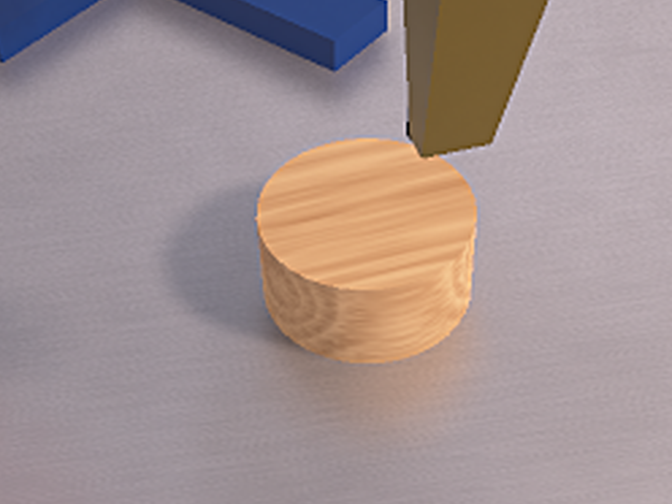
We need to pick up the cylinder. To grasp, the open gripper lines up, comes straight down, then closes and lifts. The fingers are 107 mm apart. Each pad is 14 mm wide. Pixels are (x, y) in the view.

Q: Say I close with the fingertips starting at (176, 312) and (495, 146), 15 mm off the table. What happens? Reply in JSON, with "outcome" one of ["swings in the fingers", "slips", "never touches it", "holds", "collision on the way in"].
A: {"outcome": "holds"}
